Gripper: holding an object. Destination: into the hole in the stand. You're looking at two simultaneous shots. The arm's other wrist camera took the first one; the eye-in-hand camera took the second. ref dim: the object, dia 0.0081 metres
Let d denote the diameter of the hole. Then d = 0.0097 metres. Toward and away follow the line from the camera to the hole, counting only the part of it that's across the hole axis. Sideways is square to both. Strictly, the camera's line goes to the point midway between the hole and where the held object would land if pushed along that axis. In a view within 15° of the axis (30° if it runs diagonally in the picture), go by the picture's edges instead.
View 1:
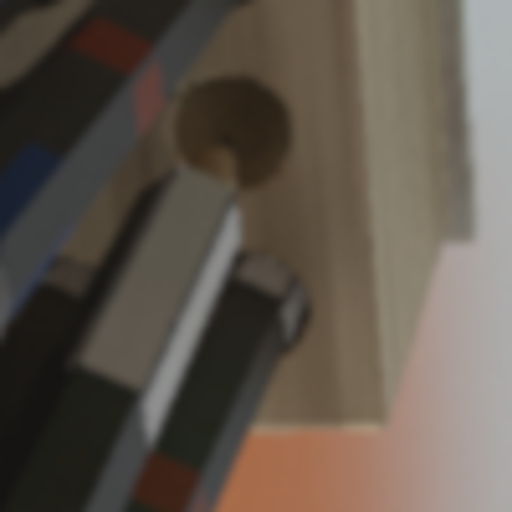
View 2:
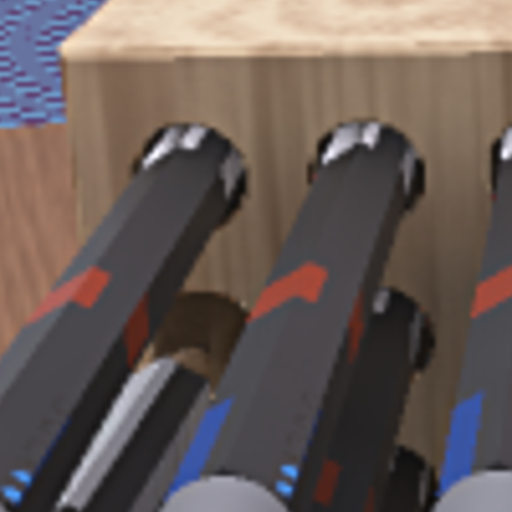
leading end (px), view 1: (225, 141)
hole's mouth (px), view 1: (231, 133)
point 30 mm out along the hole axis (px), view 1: (139, 283)
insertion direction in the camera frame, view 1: [-0.02, -0.33, 0.95]
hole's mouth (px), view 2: (204, 342)
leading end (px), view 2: (203, 348)
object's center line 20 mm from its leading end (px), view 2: (150, 432)
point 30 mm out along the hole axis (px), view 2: (126, 497)
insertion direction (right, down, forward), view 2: [-0.02, -0.30, 0.95]
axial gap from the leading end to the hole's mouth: 1.6 mm
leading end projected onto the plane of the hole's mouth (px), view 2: (206, 341)
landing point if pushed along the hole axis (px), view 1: (229, 134)
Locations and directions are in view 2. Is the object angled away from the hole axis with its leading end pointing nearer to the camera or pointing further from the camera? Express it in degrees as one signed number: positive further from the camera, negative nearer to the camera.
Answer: 3
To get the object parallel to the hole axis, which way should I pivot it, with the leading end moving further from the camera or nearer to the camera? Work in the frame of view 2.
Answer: nearer
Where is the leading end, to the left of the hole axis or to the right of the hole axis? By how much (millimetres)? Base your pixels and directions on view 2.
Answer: 0.1 mm right
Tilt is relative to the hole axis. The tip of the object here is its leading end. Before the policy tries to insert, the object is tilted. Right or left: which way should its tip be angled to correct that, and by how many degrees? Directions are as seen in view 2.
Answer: Left, 2 degrees
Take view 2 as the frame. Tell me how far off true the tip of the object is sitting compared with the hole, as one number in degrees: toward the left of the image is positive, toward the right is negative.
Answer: -2°
